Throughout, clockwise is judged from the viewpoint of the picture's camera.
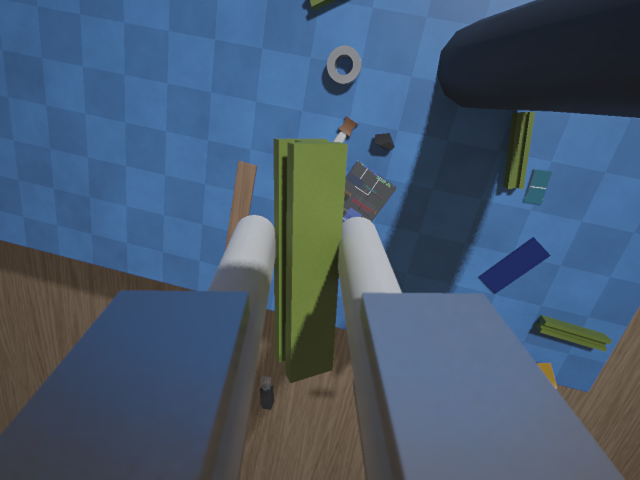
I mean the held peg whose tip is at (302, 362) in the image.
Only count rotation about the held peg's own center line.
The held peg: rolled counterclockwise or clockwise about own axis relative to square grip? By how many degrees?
24° counterclockwise
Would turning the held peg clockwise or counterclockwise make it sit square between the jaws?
Clockwise
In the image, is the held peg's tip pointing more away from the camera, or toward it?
Away
